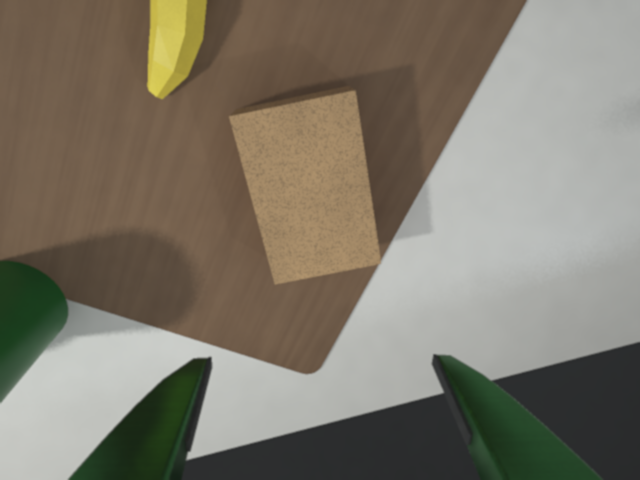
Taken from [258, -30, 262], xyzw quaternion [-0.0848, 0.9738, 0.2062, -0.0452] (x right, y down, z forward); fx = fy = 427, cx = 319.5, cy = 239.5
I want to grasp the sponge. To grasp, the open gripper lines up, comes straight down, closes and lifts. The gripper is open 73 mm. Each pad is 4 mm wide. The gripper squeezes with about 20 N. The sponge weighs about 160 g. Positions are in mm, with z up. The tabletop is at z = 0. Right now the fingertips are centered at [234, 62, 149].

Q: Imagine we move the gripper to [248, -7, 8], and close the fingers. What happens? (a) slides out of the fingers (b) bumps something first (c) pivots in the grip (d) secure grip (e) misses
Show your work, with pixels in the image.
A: Open fingertips: [241, 94] and [370, 97]
Their height above the table: 8 mm
Way in: clear.
The fingers overlap it by 21 mm from their tips.
They meet a corner or a slope.
That's too steep for friction to hold.
Answer: a
